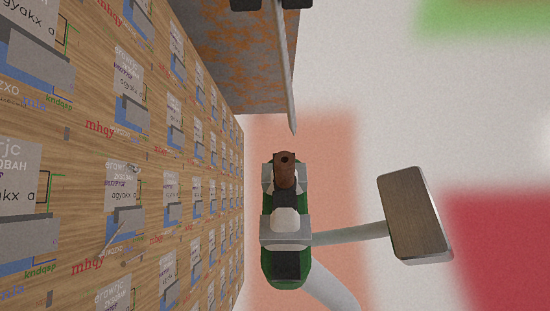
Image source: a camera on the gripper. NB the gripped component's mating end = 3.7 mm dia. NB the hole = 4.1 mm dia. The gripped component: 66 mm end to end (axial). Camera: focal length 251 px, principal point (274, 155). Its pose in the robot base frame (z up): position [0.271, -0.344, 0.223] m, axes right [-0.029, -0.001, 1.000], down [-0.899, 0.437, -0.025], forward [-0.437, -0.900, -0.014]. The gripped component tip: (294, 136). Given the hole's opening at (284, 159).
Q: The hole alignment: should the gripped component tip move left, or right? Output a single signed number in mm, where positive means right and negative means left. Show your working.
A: Tip at (294, 136), hole at (284, 159)
Gap along the axis ≈ 22.8 mm
Pushed straight in, it lands at (293, 162)
Its miss has a component of 9.1 px right
Scale that way ≈ 1.87 px/mm
Offset = 9.1 / 1.87 = 4.9 mm
Final answer: -4.9
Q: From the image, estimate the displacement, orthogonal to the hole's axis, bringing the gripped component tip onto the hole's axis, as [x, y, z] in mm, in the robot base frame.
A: [1.2, -2.3, -4.7]
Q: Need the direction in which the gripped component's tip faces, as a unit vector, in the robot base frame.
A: [-0.97, -0.22, 0.13]
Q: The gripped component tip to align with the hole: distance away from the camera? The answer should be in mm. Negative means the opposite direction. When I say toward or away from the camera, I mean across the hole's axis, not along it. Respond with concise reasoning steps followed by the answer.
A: Tip at (294, 136), hole at (284, 159)
Gap along the axis ≈ 22.8 mm
Pushed straight in, it lands at (293, 162)
Its miss has a component of 3.7 px toward the camera
Scale that way ≈ 1.57 px/mm
Offset = 3.7 / 1.57 = 2.4 mm
Final answer: 2.4
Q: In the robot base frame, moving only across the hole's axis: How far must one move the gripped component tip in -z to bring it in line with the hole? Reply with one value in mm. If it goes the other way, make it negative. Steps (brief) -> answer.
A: Move right ≈ -4.9 mm, along [-0.01, 0.05, 1.00]
Move away from the camera ≈ 2.3 mm, along [0.50, -0.86, 0.05]
z: -4.9 × 1.0 + 2.3 × 0.05 = -4.8 mm
Final answer: 4.8
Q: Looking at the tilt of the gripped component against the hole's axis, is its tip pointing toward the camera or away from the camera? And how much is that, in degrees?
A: 17° toward
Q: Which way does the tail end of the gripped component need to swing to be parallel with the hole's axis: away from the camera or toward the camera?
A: Toward
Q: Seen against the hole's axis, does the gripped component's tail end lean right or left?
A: Left
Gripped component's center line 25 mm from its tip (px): (287, 84)
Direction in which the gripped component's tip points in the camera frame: [0.16, 0.77, 0.62]
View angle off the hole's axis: 33°
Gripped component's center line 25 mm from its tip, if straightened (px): (295, 94)
